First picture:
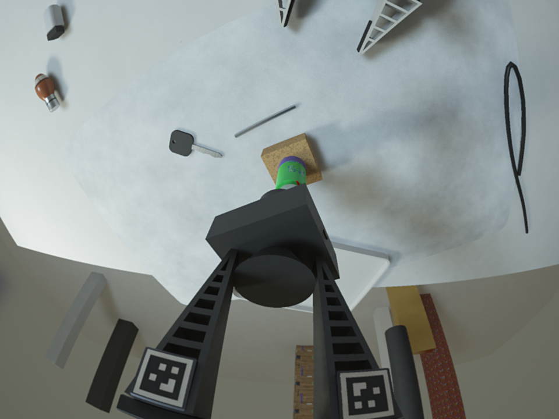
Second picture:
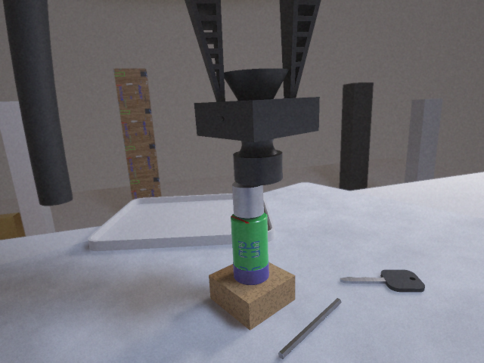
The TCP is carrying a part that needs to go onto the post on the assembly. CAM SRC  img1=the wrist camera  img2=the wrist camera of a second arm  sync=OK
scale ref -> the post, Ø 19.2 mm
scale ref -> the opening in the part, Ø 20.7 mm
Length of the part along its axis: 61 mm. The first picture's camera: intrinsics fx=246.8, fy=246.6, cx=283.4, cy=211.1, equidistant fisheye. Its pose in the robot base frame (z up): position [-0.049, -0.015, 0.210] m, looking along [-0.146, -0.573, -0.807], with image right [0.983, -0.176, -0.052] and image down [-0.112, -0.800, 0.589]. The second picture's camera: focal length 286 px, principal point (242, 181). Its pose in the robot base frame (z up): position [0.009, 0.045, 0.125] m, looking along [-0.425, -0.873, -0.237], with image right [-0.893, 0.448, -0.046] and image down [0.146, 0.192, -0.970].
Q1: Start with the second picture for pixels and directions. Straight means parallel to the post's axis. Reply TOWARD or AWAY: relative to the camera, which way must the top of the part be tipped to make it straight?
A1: AWAY
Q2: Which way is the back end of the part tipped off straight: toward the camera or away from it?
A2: The back end is tipped toward the camera.
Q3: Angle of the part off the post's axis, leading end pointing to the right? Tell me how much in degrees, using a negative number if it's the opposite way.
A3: 0
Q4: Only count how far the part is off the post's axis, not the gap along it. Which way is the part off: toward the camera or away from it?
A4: Toward the camera, 2.3 mm.
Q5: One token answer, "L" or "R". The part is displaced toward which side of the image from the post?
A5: R
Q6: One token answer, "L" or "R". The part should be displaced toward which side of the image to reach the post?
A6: L
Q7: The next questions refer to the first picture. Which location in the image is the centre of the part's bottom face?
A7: (280, 208)
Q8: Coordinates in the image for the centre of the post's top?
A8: (289, 213)
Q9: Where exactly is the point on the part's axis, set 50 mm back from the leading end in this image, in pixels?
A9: (275, 267)
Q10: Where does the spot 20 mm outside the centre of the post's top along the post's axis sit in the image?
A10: (288, 233)
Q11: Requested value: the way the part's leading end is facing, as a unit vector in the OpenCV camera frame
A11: [0.04, -0.56, 0.83]
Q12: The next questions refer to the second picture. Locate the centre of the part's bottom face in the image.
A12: (258, 178)
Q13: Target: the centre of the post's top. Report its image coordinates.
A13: (247, 180)
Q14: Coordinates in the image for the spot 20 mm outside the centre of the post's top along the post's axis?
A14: (245, 148)
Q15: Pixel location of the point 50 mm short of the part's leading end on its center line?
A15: (255, 92)
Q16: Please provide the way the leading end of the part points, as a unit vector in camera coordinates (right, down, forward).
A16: [0.05, 0.96, 0.28]
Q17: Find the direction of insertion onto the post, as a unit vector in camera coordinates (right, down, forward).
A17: [0.05, 0.97, 0.24]
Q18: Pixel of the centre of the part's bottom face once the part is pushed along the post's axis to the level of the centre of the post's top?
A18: (258, 181)
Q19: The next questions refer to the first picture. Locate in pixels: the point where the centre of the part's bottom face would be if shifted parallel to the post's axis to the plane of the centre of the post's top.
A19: (280, 207)
